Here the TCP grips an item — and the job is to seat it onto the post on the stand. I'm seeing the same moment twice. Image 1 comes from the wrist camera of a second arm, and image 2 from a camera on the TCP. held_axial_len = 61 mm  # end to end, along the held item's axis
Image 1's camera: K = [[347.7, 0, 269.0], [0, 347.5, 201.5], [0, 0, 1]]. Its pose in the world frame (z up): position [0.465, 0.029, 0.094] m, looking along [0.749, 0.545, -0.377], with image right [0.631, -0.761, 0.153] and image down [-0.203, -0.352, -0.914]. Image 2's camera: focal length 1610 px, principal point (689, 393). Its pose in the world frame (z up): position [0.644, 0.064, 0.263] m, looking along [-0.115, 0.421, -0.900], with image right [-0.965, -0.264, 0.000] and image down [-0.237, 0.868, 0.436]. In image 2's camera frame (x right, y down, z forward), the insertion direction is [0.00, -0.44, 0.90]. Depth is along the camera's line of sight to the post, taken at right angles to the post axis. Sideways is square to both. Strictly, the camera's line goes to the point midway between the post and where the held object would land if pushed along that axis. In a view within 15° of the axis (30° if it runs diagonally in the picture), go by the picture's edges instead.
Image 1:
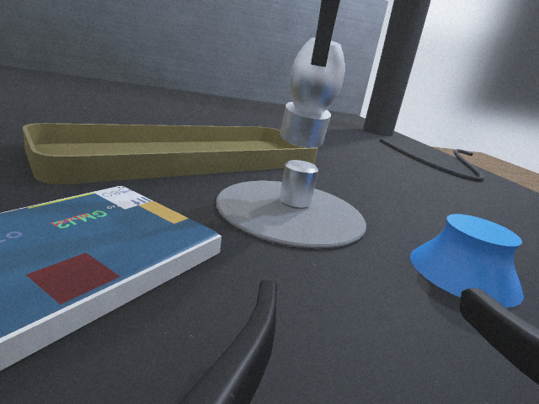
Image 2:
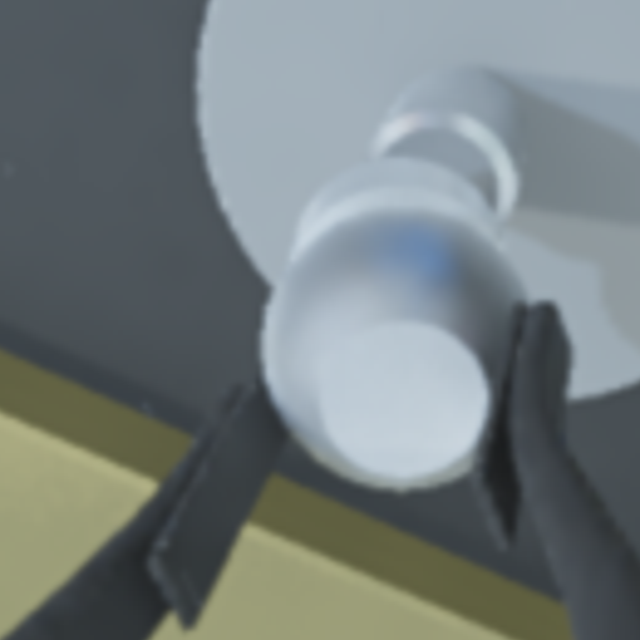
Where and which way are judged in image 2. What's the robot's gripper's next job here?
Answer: Swing the item's back end 6° to the left and 10° further from the camera, pivoting on its leading end. Shift the item 0.05 cm to the right and 0.60 cm nearer to the camera. Then slide it straight on.
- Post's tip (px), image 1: (302, 164)
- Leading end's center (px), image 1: (301, 137)
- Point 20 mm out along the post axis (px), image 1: (308, 135)
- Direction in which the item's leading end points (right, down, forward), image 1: [-0.18, 0.81, 0.56]
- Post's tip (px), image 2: (436, 188)
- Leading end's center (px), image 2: (400, 260)
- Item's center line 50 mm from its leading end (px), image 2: (403, 369)
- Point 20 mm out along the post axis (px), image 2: (416, 234)
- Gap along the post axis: 1.66 cm
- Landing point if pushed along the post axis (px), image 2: (418, 220)
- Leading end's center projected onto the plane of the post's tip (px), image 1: (296, 161)
